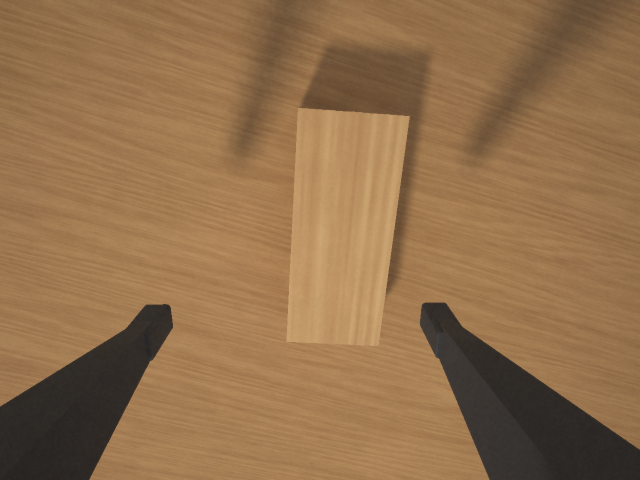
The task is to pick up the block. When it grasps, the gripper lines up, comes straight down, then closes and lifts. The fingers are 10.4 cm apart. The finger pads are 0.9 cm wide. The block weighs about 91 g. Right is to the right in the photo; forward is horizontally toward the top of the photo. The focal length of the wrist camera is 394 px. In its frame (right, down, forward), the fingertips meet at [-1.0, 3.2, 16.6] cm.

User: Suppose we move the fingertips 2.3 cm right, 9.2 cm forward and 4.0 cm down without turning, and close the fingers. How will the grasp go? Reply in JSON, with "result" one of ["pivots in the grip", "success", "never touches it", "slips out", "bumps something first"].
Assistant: {"result": "never touches it"}

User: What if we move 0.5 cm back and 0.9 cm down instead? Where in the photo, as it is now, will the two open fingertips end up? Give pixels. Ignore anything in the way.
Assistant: [180, 315] and [413, 313]

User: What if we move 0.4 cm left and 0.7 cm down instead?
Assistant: [168, 308] and [407, 306]

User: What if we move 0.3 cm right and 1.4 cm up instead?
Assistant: [168, 334] and [437, 332]

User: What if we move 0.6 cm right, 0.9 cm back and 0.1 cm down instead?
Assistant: [190, 332] and [432, 330]

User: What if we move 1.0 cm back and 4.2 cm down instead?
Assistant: [200, 292] and [398, 291]
